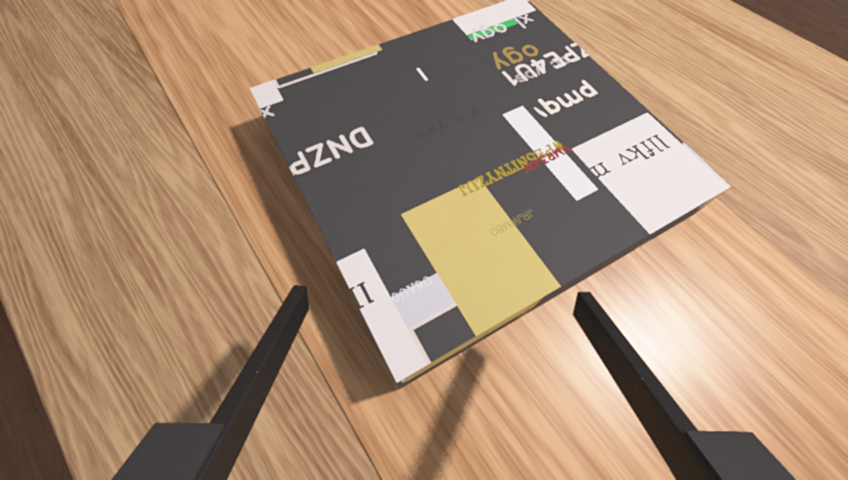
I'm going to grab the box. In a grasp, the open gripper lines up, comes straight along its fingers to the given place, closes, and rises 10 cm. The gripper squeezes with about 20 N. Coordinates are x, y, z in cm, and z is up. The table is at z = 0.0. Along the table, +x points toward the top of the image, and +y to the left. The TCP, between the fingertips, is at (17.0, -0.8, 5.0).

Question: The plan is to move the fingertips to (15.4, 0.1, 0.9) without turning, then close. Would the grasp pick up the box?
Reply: No

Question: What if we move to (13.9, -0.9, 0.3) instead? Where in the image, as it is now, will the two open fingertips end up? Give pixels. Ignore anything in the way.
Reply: (327, 393) and (549, 397)

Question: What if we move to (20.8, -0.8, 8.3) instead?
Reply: (300, 165) and (589, 172)

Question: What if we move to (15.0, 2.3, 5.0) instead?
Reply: (215, 350) and (499, 355)

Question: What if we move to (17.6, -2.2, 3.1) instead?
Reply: (354, 297) and (586, 302)

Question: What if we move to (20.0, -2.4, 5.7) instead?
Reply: (354, 219) and (606, 226)

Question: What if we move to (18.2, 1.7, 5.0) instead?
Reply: (250, 267) and (507, 272)
